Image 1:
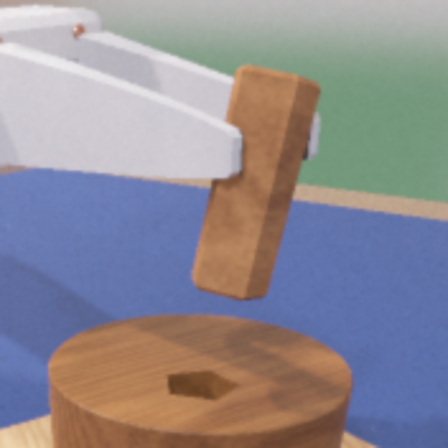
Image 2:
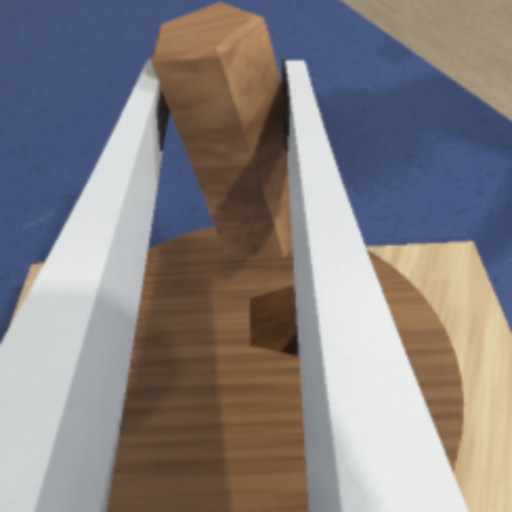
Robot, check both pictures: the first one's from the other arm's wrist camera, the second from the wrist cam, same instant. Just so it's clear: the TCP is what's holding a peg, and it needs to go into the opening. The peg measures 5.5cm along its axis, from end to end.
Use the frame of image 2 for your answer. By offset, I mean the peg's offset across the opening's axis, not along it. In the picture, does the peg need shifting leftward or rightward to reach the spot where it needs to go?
It needs shifting rightward.
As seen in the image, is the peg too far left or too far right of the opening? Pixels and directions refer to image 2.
Too far left
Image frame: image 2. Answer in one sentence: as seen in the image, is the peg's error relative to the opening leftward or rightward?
Its error is leftward.
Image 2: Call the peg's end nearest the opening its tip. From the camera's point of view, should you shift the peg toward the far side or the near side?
The near side
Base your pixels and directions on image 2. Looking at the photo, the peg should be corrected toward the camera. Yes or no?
Yes
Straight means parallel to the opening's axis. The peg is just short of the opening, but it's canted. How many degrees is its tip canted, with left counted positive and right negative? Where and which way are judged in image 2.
-12°
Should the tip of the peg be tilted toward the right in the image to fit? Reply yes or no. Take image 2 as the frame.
no
